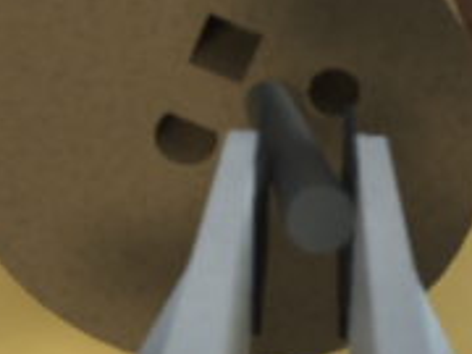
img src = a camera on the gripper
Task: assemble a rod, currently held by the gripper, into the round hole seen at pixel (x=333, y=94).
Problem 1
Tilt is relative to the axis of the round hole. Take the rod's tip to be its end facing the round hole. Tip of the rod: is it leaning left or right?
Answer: Left.
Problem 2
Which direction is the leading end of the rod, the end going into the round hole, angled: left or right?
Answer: left
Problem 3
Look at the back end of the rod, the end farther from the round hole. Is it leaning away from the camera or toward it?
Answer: Toward it
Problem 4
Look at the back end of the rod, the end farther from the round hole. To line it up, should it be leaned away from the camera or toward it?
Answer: Away
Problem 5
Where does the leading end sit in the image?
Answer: (266, 103)
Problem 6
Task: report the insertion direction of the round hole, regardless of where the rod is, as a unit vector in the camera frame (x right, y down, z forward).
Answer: [0.05, -0.35, 0.93]
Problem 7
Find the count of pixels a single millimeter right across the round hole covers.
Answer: 6.0
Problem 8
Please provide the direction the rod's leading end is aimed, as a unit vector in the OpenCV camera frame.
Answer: [-0.11, -0.15, 0.98]
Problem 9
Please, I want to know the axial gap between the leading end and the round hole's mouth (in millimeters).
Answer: 4.4 mm
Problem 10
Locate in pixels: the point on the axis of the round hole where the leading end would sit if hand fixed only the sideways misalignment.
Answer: (333, 105)
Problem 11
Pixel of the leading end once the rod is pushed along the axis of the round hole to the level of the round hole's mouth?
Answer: (268, 92)
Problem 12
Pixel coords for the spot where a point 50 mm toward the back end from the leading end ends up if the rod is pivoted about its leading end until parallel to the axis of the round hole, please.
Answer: (240, 294)
